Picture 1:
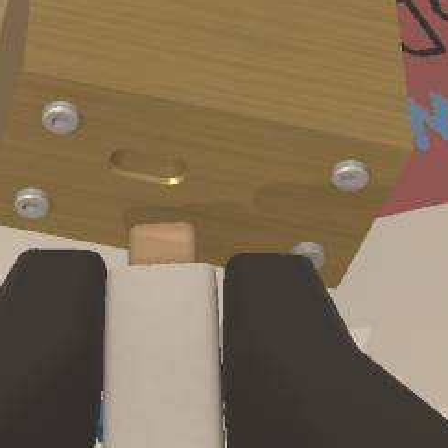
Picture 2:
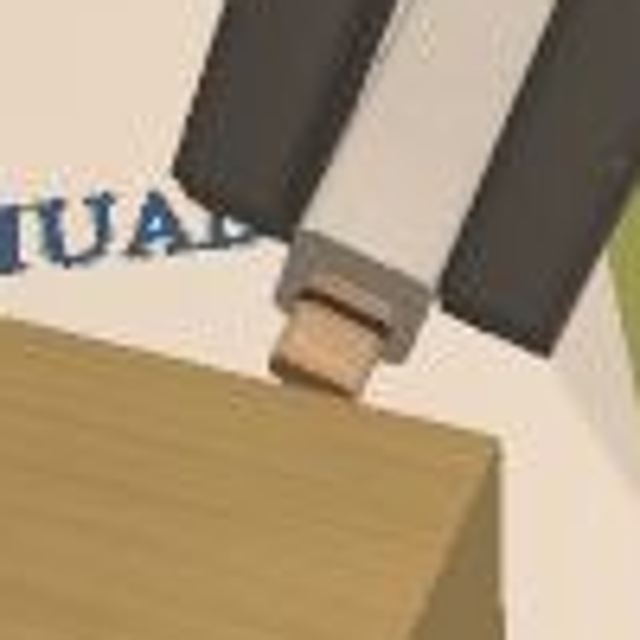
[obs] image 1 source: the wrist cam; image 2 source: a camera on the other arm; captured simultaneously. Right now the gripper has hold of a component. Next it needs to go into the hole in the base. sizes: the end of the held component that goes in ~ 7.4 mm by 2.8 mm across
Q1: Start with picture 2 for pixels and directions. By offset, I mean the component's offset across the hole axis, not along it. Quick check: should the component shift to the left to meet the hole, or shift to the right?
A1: It should shift to the right.

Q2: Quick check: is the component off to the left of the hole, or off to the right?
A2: It's off to the left.

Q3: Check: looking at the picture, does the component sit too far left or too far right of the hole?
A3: Too far left

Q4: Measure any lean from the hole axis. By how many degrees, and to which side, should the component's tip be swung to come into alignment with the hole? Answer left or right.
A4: 2 degrees, left

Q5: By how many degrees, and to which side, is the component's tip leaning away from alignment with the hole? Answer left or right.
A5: 2 degrees, right

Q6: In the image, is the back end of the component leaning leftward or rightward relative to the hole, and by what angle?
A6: Leftward, 2°
